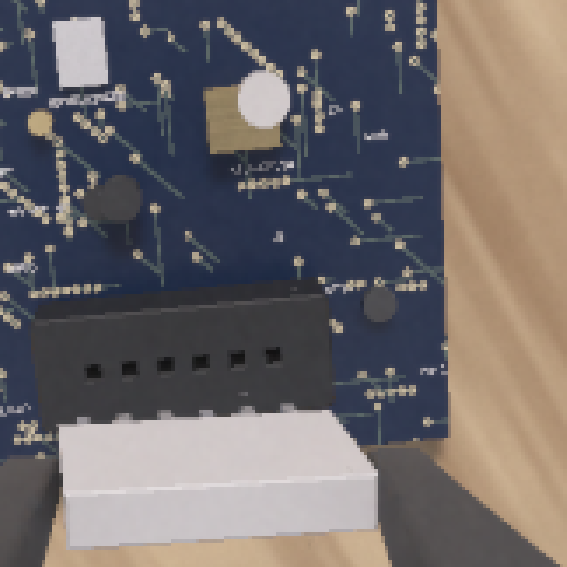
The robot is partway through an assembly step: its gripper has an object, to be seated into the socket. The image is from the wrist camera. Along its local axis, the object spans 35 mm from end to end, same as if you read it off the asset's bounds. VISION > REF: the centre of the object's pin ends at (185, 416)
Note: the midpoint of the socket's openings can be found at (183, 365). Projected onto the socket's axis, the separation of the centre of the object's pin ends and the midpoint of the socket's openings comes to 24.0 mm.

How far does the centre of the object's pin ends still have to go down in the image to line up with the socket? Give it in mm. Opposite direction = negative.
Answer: 0

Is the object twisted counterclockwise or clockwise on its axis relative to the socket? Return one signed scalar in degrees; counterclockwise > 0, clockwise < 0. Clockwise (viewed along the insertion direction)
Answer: -4

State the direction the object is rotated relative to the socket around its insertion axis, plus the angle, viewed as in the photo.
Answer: clockwise, 4°

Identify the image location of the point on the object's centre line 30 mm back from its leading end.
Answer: (217, 495)

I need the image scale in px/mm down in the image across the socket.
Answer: 6.9

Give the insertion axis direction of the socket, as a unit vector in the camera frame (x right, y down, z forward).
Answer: [-0.01, -0.34, 0.94]

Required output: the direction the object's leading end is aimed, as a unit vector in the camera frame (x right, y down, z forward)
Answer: [-0.11, -0.32, 0.94]

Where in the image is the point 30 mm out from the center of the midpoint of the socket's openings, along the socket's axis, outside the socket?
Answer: (185, 429)

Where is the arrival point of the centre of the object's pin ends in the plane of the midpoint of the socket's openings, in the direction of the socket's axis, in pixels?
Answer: (183, 365)
